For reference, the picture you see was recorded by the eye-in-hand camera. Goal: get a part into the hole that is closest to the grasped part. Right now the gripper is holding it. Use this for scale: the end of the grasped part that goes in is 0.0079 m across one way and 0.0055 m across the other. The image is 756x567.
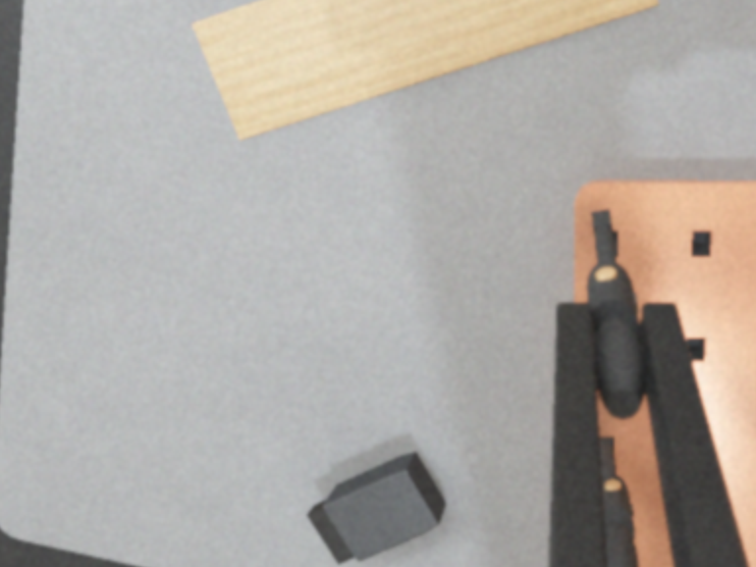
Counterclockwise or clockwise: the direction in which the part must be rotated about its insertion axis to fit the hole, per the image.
clockwise
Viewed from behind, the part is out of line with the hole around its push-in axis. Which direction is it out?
Counterclockwise
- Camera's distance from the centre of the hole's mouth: 20.7 cm
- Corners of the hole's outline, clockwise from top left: [598, 230], [618, 230], [618, 257], [598, 257]
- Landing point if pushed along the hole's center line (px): [599, 213]
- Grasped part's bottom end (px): [602, 221]
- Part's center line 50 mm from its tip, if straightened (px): [614, 253]
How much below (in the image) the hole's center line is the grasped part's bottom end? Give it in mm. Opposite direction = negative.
-10.1
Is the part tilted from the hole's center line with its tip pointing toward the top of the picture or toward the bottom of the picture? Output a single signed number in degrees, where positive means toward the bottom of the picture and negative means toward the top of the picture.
-17
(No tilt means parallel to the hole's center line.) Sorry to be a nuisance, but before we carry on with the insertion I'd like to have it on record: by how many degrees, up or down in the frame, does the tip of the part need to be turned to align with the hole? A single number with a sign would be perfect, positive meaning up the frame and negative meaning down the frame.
-17°
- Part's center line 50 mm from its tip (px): [613, 316]
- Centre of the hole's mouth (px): [608, 243]
